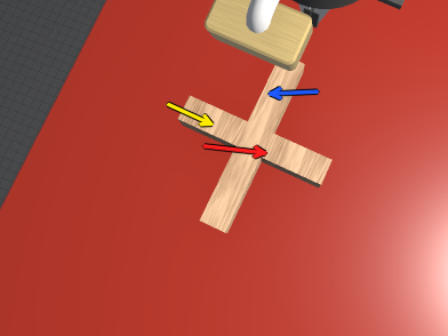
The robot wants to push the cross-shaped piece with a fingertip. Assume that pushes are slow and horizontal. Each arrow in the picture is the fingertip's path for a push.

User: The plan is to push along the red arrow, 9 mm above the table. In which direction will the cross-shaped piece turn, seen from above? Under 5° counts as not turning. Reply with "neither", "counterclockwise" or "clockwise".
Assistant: counterclockwise
